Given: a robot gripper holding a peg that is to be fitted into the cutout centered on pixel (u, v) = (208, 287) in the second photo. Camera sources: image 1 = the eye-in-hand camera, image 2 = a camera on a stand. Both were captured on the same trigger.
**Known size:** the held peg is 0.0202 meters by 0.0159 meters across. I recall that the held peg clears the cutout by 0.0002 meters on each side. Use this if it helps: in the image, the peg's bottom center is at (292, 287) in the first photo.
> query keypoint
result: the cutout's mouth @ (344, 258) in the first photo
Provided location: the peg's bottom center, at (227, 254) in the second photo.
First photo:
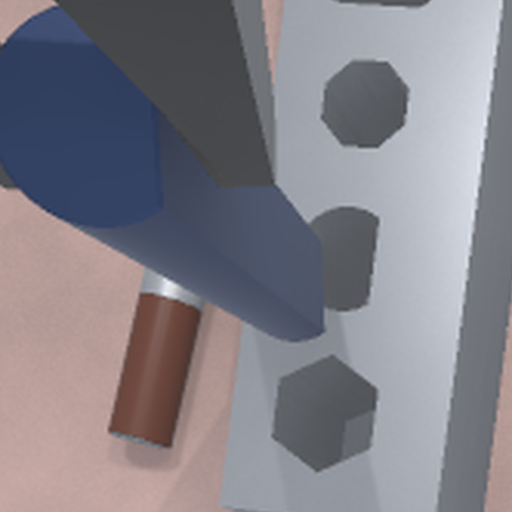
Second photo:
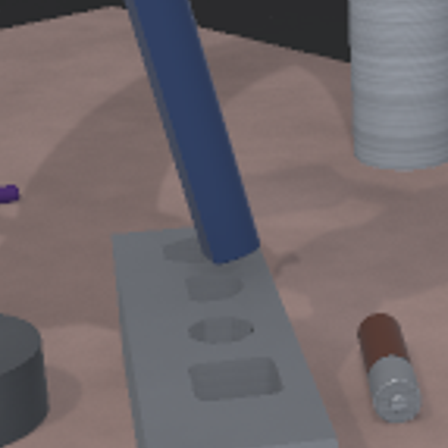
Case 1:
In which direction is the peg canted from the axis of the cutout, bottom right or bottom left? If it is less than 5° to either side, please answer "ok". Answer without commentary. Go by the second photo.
right
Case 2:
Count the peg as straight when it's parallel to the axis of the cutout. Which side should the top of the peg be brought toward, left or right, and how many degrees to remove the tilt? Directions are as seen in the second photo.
Right, 13°
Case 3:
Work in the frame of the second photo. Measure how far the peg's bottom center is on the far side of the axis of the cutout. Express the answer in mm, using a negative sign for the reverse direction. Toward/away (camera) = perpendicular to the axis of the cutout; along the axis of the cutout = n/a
9.0
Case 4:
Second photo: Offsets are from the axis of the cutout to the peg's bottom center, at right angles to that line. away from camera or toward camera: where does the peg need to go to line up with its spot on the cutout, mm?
toward camera, 9.0 mm
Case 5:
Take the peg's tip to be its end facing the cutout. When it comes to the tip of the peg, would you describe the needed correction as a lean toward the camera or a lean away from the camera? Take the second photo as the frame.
Away
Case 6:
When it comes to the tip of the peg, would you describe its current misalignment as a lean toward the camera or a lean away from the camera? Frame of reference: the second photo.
Toward
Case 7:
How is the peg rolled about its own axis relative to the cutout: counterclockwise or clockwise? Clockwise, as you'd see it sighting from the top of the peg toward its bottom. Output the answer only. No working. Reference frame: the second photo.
counterclockwise
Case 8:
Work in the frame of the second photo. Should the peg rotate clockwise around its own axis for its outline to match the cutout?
yes
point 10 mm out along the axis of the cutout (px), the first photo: (327, 240)
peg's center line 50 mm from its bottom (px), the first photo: (234, 237)
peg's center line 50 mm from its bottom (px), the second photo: (177, 88)
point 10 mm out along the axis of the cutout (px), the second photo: (205, 255)
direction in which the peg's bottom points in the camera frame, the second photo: [0.25, 0.92, 0.31]
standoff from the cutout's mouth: 6.3 mm
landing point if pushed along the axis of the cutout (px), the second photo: (229, 274)
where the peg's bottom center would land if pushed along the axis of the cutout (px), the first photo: (304, 298)
